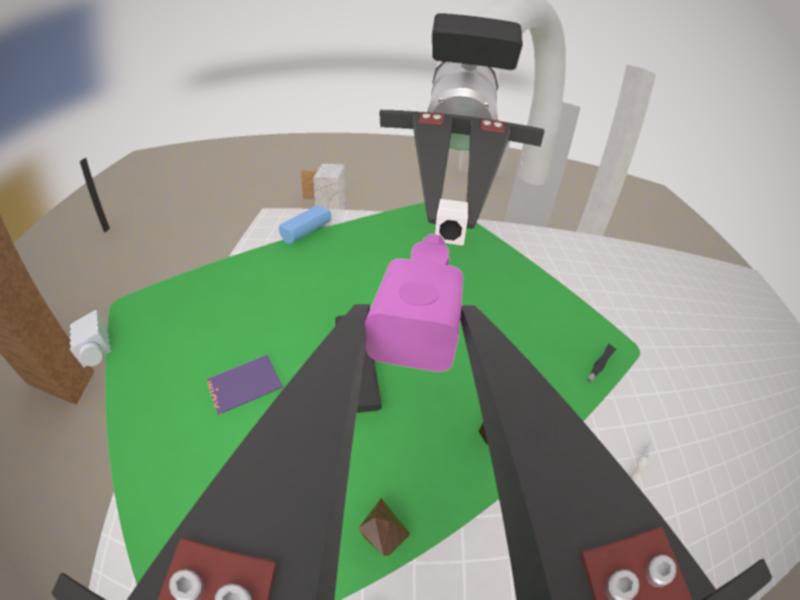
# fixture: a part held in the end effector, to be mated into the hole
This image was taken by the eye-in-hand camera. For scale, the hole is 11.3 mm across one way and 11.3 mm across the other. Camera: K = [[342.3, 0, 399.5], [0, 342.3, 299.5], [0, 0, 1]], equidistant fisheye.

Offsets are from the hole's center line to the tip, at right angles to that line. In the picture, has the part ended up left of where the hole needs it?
Yes

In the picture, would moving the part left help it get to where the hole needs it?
No

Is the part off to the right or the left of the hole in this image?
The left

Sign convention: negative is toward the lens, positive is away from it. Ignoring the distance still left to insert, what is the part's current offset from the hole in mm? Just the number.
8.5

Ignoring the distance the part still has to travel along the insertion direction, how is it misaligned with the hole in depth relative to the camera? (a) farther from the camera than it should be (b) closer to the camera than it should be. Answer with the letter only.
a

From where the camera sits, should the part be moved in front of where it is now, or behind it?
in front
